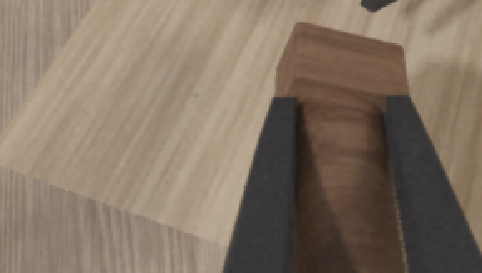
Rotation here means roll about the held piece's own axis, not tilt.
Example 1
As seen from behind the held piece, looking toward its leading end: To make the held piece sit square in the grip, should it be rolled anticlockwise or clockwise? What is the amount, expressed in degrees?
Anticlockwise, 19°

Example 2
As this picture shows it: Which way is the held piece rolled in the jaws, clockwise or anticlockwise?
Clockwise

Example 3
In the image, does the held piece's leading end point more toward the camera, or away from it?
Away
